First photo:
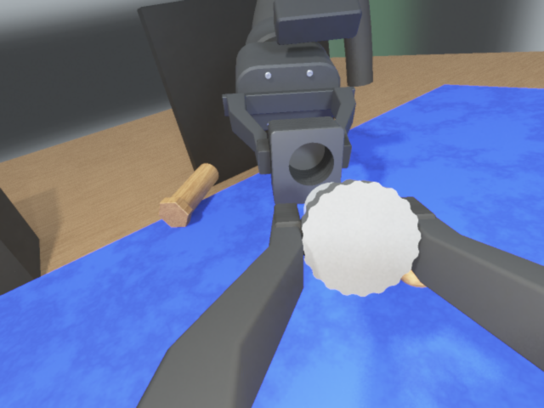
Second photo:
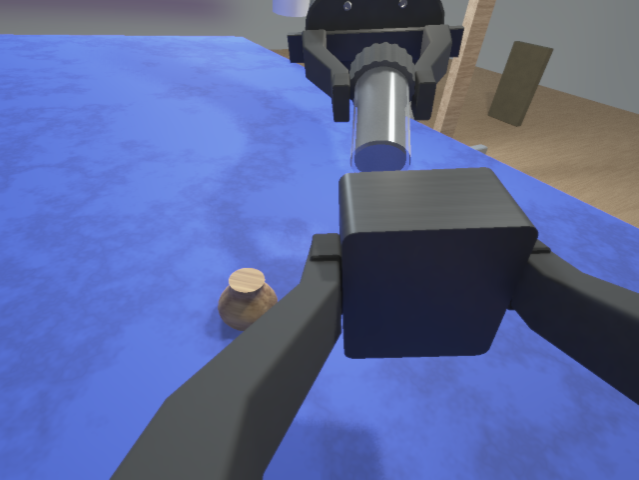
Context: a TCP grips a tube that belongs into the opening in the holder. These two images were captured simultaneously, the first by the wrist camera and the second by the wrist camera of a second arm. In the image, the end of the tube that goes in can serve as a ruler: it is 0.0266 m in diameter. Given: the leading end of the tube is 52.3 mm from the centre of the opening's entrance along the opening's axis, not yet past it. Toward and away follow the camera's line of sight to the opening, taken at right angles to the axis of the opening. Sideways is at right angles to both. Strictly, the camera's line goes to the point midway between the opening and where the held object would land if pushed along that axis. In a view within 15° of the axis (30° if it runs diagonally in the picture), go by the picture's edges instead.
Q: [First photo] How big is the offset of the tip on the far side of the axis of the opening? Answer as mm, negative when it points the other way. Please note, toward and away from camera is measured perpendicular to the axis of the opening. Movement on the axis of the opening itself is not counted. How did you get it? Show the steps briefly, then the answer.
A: The first photo: tip at (331, 210), opening at (311, 164)
The second photo: tip at (379, 164), opening at (400, 232)
Let g be the gap along the axis, d the offset away from the first photo's camera, and s the offset to the right in the first photo
s ≈ -1.0 mm
In the first photo it looks 23.5 mm out along the axis: 0.41 g + 0.91 d + 0.01 s = 23.5
In the second photo it looks 31.2 mm out along the axis: 0.63 g - 0.58 d + 0.51 s = 31.2
Solving: g = 52.4 mm, d = 2.2 mm
=> +2.2
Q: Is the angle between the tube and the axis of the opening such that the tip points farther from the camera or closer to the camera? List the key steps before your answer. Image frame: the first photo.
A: If it were straight, the tube would be seen about 33° from end-on
It's seen about 11° from end-on
Its tail end leans 33 - 11 = 22° closer to the camera, so its tip points farther from the camera
=> farther
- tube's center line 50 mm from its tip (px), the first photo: (352, 232)
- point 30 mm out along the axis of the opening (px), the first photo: (321, 185)
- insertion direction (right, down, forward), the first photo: [-0.08, -0.49, 0.87]
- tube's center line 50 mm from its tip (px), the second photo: (381, 86)
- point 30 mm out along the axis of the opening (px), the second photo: (387, 184)
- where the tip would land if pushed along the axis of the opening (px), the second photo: (399, 238)
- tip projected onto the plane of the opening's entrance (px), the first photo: (311, 168)
